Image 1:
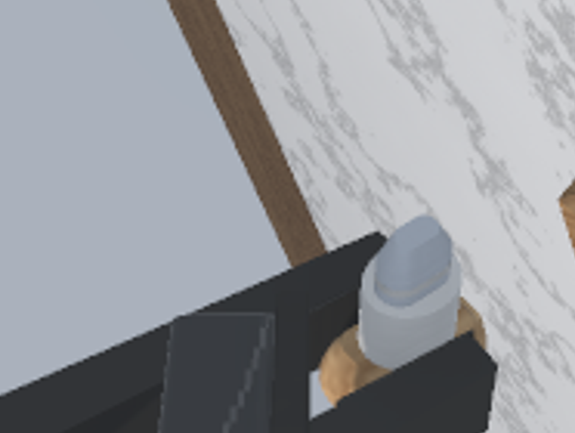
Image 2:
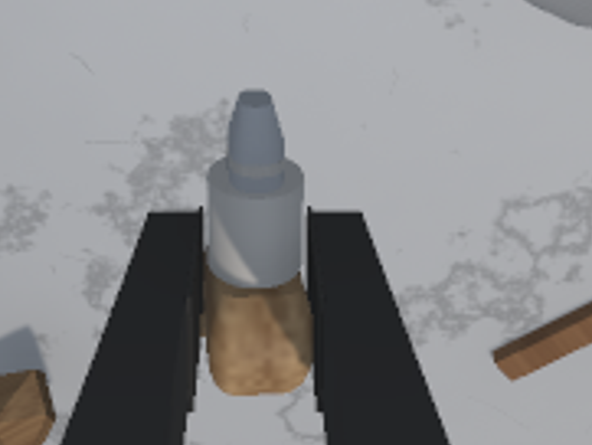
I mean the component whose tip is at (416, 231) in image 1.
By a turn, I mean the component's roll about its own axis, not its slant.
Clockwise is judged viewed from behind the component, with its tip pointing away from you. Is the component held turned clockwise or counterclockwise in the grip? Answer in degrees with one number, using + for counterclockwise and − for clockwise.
-5.1

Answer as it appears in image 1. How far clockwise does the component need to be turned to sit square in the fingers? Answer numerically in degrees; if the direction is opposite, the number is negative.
5.1

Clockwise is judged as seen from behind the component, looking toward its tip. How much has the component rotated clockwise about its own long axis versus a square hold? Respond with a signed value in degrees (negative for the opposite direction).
5.1

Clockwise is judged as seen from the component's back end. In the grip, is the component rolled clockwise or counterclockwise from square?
Clockwise
